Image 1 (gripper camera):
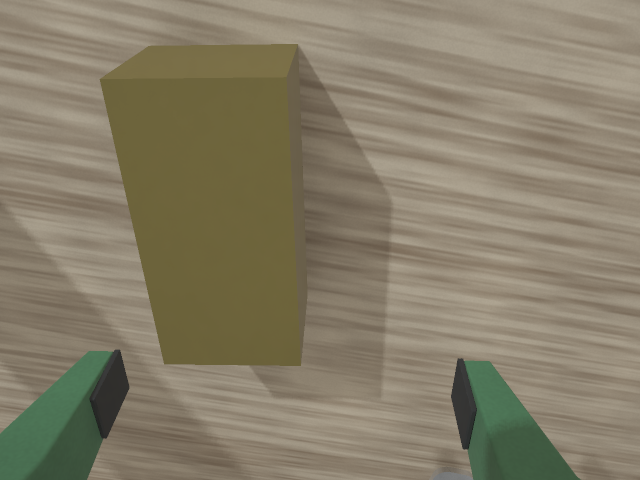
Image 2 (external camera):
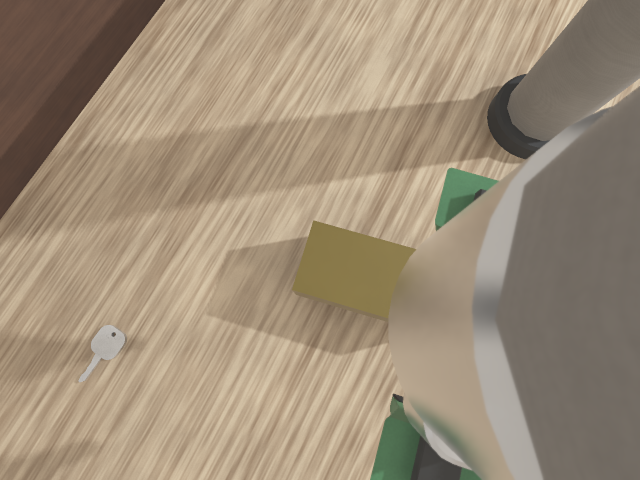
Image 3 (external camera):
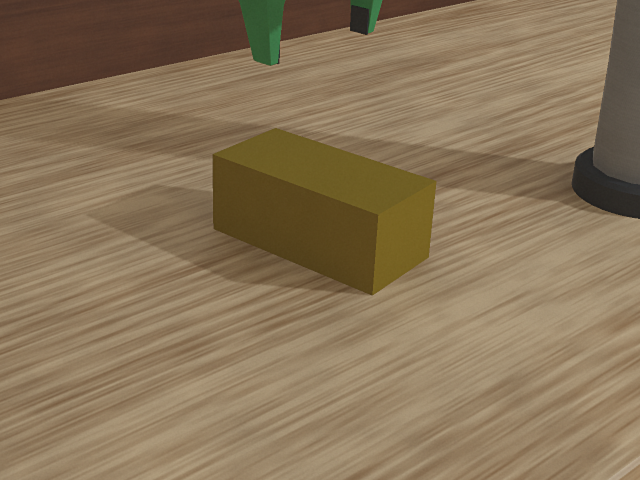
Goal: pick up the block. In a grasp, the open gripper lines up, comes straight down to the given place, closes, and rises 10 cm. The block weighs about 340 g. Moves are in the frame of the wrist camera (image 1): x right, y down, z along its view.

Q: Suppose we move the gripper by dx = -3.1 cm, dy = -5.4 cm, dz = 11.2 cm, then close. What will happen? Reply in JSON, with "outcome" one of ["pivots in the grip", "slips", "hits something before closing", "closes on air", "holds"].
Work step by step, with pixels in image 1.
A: Open fingertips: (148, 180) and (316, 183)
Their height above the table: 1.6 cm
Way in: clear.
The fingers overlap it by 3.6 cm from their tips.
Width at the pads: 5.9 cm
Once gripped, the pads press on it head-on.
Weight: about 340 g
Center of mass: (227, 211), 0.9 cm horizontally from the middle of where it's gripped
The pads can hold that.
Answer: {"outcome": "holds"}

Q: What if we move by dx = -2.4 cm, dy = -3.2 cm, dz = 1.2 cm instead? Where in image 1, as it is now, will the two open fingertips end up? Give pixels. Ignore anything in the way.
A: (44, 224) and (340, 230)

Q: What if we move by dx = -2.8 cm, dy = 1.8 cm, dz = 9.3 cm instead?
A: (140, 356) and (323, 361)
